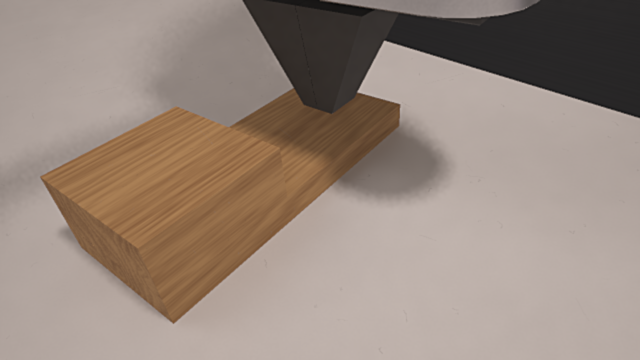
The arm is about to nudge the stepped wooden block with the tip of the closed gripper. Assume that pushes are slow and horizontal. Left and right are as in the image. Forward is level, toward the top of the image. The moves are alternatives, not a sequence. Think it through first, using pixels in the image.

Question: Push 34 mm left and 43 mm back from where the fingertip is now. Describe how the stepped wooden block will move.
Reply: Center of mass: (226, 174)
Path: (329, 102) to (237, 166)
Looking along the push, its line passes 19 mm left of the center of mass.
Pushing on the left turns it clockwise.
Answer: It slides, and turns clockwise by about 5° (seen from above).

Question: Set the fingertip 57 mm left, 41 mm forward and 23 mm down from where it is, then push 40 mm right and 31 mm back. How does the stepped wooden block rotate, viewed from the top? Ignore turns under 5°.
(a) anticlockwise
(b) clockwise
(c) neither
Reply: Center of mass: (226, 174)
Path: (225, 111) to (295, 137)
Looking along the push, its line passes 44 mm left of the center of mass.
Pushing on the left turns it clockwise.
Answer: b

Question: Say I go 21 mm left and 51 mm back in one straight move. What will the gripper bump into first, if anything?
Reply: Path of the gripper's tip: (329, 102) to (272, 176)
Height above the table: 30 mm to 30 mm
After 37 mm, a finger hits the stepped wooden block at (257, 139).
Answer: The stepped wooden block

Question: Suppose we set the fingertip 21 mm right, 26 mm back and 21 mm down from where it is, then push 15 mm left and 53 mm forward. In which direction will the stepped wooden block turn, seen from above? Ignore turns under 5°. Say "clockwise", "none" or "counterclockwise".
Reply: Center of mass: (226, 174)
Path: (384, 175) to (342, 114)
Looking along the push, its line passes 63 mm right of the center of mass.
Pushing on the right turns it counterclockwise.
Answer: counterclockwise

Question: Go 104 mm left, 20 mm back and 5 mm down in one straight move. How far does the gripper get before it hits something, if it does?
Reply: Path of the gripper's tip: (329, 102) to (82, 152)
Height above the table: 30 mm to 25 mm
After 46 mm, a finger hits the stepped wooden block at (186, 110).
Answer: About 46 mm

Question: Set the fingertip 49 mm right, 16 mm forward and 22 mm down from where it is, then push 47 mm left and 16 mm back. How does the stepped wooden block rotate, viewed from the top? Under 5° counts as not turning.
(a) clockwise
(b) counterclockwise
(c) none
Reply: Center of mass: (226, 174)
Path: (431, 120) to (336, 144)
Looking along the push, its line passes 10 mm right of the center of mass.
Pushing on the right turns it counterclockwise.
Answer: b
